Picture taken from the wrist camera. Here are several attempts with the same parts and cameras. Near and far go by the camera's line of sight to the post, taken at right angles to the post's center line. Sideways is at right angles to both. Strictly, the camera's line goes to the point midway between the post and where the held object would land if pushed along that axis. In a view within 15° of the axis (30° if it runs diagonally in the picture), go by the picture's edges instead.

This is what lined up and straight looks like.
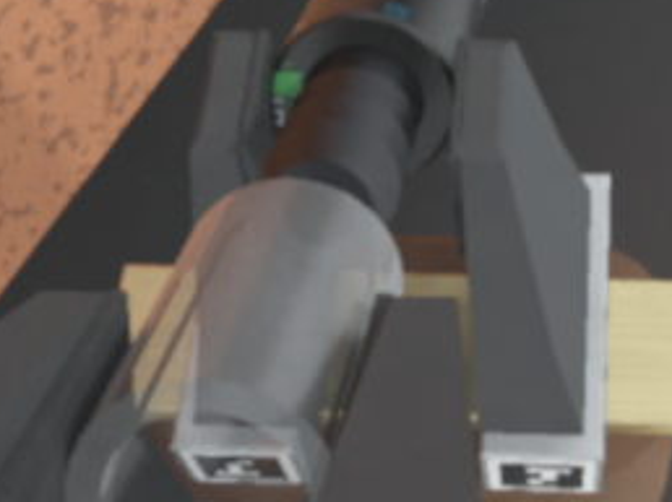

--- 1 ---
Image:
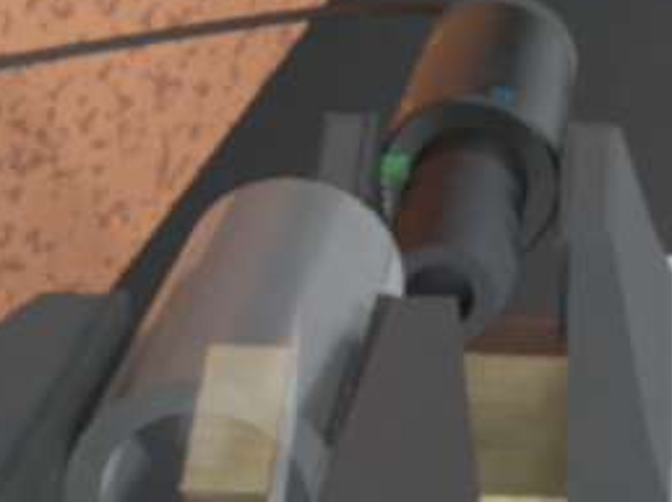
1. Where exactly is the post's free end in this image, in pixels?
(439, 297)

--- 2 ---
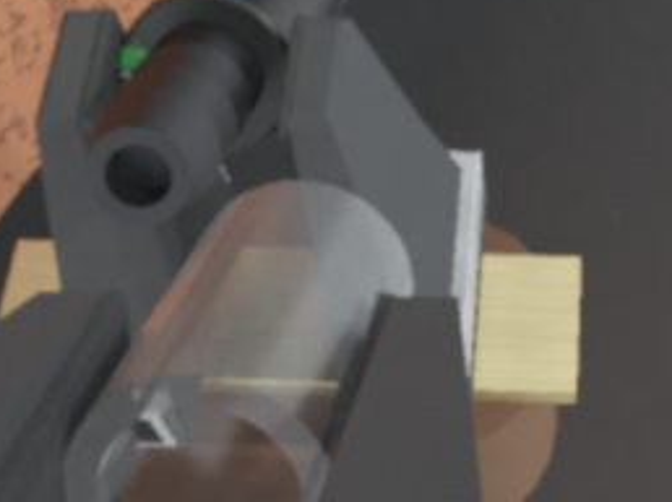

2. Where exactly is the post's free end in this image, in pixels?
(138, 176)
